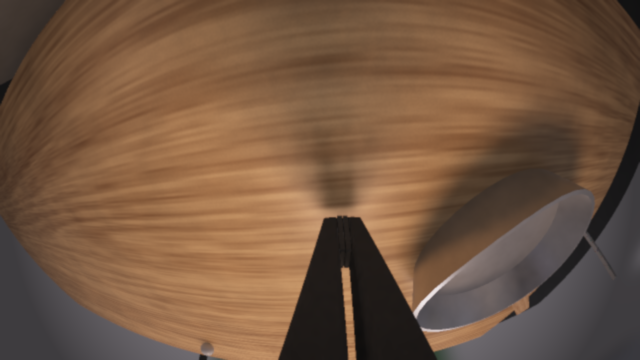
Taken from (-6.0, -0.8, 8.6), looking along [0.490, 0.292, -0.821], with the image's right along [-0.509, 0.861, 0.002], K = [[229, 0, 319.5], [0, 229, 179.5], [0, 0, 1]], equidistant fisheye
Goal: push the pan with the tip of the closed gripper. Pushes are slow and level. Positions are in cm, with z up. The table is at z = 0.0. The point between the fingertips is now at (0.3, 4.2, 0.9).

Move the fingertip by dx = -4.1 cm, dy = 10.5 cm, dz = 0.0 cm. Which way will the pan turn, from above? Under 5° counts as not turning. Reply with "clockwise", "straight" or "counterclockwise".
clockwise

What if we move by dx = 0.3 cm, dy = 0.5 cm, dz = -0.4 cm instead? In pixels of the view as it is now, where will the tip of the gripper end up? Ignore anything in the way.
(346, 225)
